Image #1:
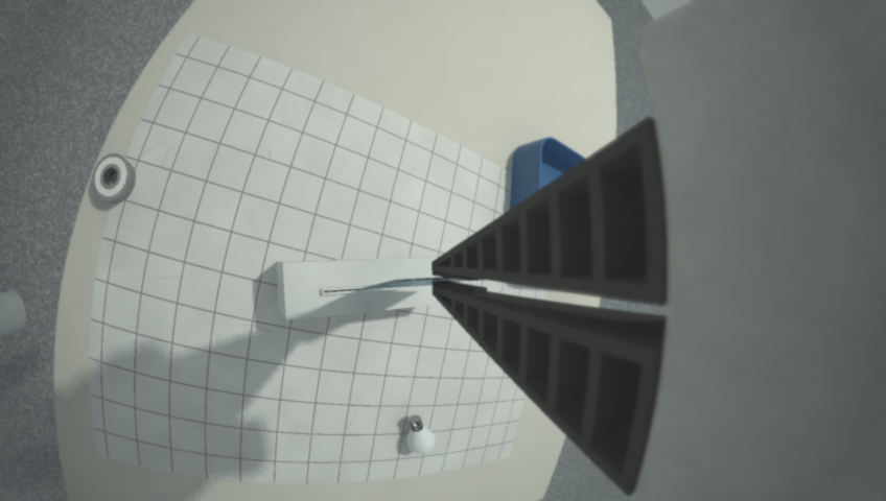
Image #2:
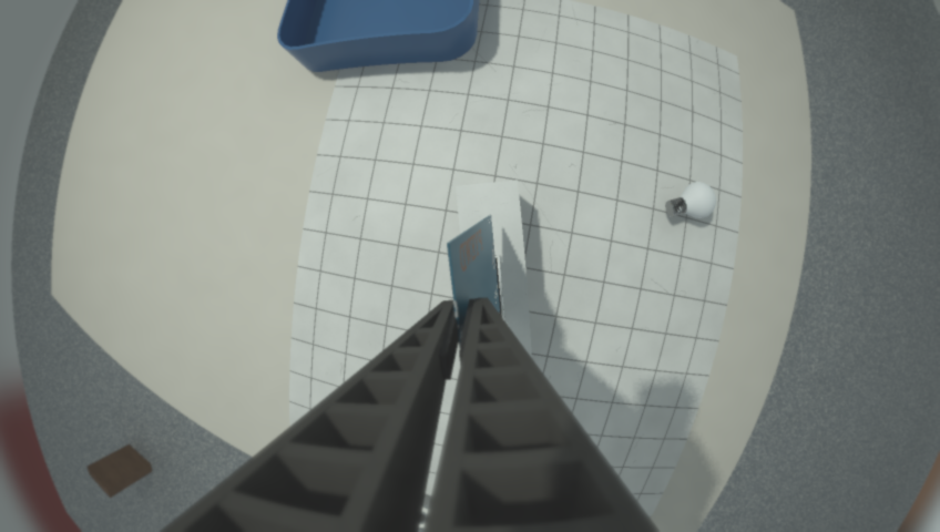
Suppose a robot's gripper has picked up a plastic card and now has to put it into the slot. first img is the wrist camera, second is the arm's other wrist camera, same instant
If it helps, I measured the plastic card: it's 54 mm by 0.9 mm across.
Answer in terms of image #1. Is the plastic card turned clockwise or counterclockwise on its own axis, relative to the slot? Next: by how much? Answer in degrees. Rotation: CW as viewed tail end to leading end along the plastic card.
1 degree clockwise
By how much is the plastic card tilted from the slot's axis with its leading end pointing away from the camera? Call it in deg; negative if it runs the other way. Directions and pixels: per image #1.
13
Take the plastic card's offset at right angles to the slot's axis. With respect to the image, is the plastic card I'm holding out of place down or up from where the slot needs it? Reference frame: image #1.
up
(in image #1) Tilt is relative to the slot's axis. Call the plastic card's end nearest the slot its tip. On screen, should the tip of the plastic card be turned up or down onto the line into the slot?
up
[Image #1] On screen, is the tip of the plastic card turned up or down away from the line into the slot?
down
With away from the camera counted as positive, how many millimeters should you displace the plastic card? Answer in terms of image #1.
-23.1 mm
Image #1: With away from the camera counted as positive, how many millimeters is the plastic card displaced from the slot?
23.1 mm
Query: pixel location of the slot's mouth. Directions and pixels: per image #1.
(362, 289)
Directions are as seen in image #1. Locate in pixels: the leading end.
(399, 286)
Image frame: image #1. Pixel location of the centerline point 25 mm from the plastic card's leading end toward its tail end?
(411, 284)
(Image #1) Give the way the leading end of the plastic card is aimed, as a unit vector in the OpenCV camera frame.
[-0.40, 0.15, 0.90]
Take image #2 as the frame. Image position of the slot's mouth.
(499, 305)
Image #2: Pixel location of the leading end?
(495, 263)
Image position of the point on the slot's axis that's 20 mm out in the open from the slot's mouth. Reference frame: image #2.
(500, 311)
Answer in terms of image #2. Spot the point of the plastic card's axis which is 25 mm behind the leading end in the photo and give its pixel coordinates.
(488, 276)
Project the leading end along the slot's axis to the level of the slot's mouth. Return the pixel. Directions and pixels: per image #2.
(495, 263)
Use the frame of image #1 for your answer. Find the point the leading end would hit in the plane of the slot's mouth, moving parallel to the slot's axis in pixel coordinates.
(394, 285)
